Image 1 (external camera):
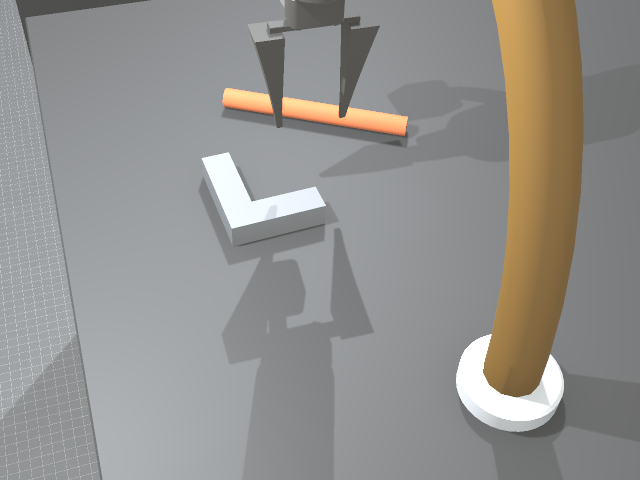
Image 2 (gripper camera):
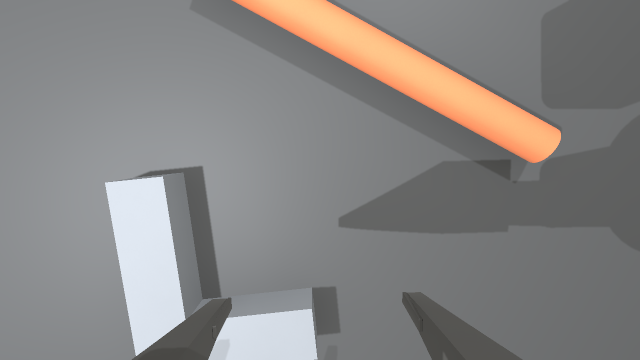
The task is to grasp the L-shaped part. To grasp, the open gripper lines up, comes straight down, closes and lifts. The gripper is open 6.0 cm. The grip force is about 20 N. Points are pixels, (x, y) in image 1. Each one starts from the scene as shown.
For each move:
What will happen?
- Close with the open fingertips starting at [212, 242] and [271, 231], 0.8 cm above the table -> A finger hits the L-shaped part on the way in.
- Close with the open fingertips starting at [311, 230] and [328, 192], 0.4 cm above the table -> A finger catches its edge, and pushes it aside.
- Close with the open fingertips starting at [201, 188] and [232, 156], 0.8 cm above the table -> It slips out as the fingers close.
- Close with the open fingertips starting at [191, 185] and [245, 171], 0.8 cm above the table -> It's held firmly, and lifts cleanly.
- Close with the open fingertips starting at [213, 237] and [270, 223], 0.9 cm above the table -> A finger hits the L-shaped part on the way in.
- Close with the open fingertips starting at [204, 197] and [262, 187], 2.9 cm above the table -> The fingers miss it, and close on air.
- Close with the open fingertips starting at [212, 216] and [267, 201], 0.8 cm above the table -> It's held firmly, and lifts cleanly.
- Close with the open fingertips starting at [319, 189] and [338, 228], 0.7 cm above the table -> The fingers miss it, and close on air.
